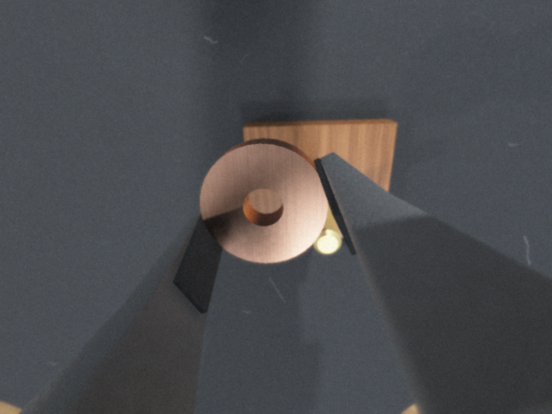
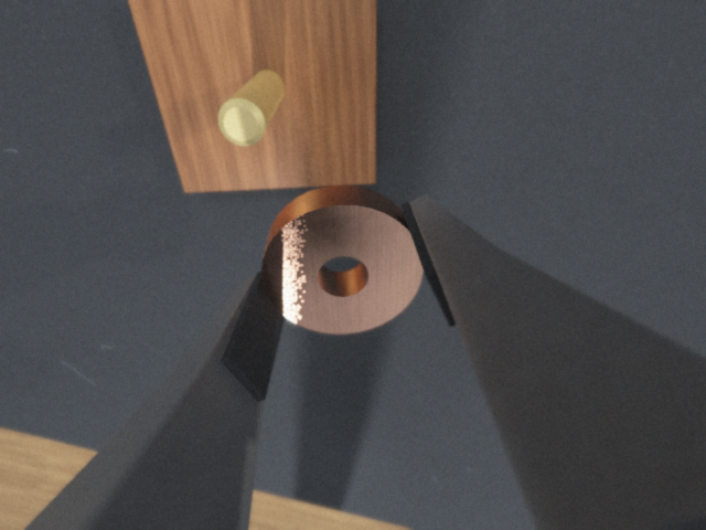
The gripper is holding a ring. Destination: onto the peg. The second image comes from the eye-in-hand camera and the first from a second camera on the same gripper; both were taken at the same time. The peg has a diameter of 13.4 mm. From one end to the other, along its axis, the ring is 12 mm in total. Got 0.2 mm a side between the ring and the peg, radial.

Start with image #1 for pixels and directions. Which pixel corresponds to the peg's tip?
[327, 244]
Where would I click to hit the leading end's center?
[265, 196]
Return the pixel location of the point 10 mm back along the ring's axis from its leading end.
[263, 206]
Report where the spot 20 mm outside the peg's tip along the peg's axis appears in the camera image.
[333, 269]
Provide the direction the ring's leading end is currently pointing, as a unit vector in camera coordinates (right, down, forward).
[0.05, -0.37, 0.93]
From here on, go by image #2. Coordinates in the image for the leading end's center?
[341, 253]
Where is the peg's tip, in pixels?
[240, 124]
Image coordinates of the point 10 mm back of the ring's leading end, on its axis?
[342, 273]
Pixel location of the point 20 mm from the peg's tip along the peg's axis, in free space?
[225, 145]
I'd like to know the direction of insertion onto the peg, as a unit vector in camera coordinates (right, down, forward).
[-0.05, -0.56, 0.83]
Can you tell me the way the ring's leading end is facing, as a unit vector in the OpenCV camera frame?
[-0.07, -0.59, 0.81]
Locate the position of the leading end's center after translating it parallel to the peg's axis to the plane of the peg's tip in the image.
[339, 222]
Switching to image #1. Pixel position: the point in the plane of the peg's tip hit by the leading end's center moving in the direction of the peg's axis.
[268, 179]
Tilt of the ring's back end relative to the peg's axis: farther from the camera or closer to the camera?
closer
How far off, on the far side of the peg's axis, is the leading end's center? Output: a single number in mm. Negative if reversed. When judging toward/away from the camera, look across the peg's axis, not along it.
-35.2
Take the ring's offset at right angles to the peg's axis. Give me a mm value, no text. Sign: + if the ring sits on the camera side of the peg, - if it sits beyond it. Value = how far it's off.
35.2
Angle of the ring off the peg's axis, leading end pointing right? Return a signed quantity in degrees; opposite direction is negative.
1
